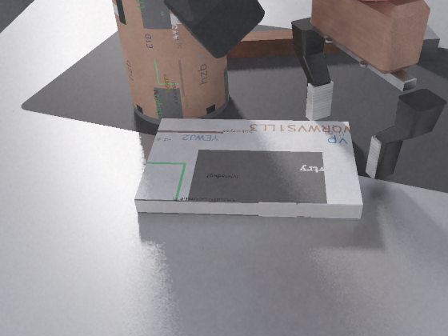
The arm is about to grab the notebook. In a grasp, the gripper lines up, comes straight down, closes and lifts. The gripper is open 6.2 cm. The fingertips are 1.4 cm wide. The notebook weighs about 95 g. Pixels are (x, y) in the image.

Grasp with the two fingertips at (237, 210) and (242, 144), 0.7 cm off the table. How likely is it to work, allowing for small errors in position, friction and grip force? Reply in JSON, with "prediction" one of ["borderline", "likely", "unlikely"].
{"prediction": "unlikely"}
